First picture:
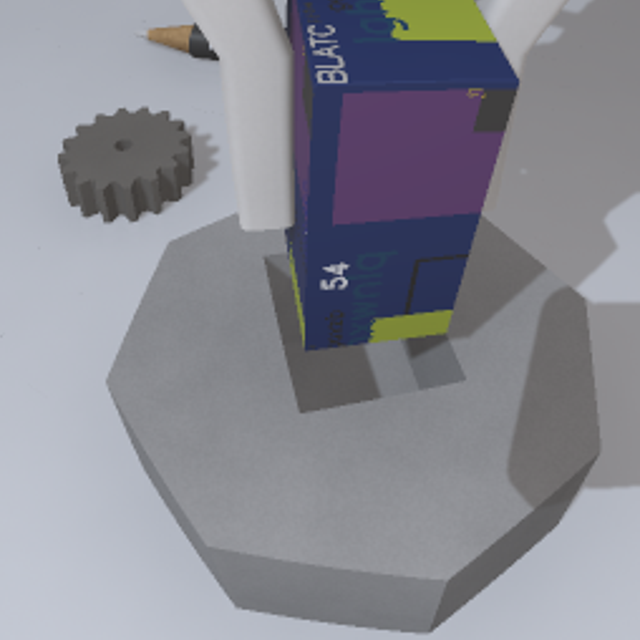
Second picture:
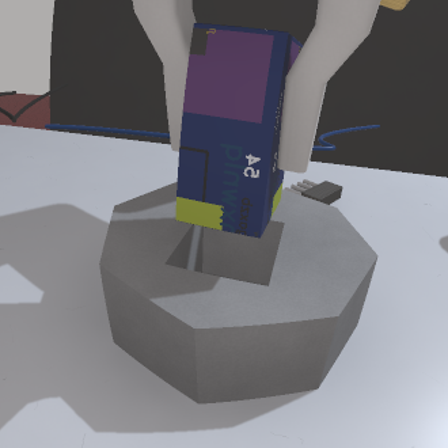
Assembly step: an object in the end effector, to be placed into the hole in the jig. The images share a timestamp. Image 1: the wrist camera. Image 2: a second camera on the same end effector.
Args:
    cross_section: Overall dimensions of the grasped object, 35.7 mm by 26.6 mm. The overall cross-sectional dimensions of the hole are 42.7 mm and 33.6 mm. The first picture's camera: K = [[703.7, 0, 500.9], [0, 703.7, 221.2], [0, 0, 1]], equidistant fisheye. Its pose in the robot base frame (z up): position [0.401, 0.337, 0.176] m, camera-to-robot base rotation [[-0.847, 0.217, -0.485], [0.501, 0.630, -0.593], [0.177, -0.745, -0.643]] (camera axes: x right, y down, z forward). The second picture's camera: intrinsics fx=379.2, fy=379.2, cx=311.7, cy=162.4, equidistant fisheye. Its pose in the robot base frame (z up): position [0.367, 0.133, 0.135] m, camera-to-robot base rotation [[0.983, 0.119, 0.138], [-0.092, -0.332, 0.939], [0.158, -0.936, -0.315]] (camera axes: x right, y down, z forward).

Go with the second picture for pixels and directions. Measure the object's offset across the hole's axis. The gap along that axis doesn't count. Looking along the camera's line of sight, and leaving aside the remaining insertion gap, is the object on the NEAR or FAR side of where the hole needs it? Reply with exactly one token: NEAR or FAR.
NEAR
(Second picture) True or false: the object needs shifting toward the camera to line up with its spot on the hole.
False
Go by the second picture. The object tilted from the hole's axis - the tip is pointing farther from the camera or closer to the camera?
Closer
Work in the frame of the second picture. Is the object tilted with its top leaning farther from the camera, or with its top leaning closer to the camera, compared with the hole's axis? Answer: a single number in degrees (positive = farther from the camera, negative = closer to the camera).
6
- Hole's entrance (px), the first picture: (357, 315)
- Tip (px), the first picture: (358, 267)
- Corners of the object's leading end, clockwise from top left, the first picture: (281, 208), (402, 198), (446, 333), (305, 351)
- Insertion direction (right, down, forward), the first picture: [-0.18, 0.75, 0.64]
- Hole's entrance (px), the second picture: (231, 241)
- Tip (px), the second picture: (233, 210)
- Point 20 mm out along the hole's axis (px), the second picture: (235, 190)
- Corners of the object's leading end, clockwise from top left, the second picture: (175, 220), (213, 188), (280, 200), (260, 238)
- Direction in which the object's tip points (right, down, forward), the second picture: [-0.15, 0.96, 0.22]
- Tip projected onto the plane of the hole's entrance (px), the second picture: (230, 243)
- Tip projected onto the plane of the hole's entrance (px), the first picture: (355, 311)
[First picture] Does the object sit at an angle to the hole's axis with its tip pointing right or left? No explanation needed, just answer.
Left
